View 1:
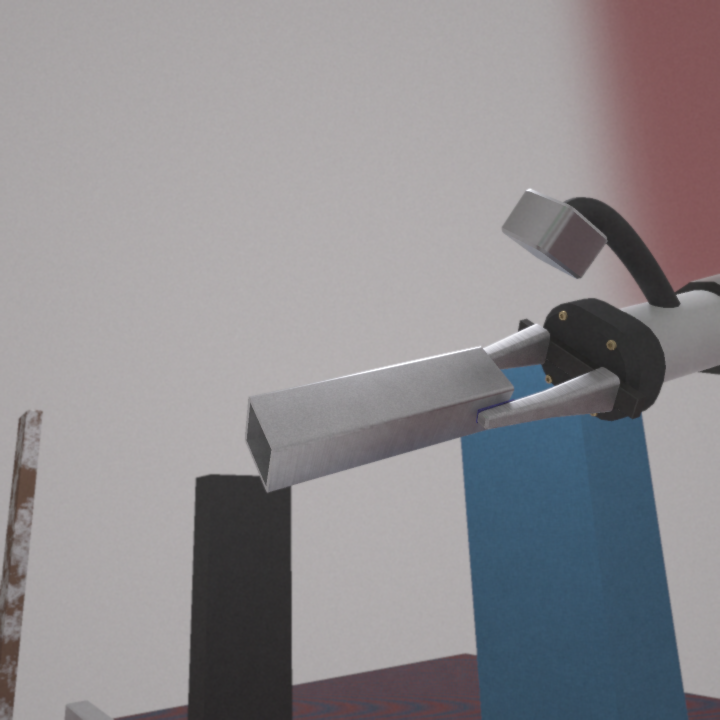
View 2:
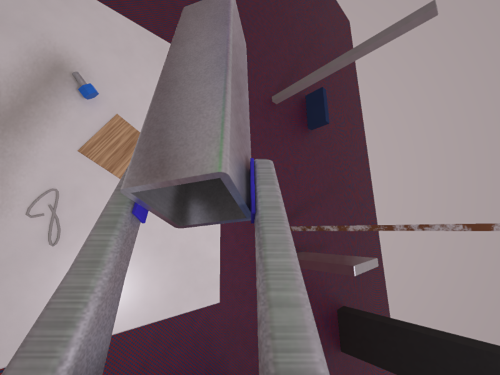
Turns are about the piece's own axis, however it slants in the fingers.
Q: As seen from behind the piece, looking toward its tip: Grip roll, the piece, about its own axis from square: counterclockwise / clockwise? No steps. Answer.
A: Counterclockwise
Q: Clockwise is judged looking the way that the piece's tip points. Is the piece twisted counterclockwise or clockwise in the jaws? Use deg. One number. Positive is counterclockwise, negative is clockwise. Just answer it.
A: 15
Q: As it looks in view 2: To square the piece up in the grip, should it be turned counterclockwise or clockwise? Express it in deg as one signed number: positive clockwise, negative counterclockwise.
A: 15
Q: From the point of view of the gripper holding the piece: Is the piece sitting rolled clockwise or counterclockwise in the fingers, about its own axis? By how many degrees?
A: Counterclockwise, 15 deg
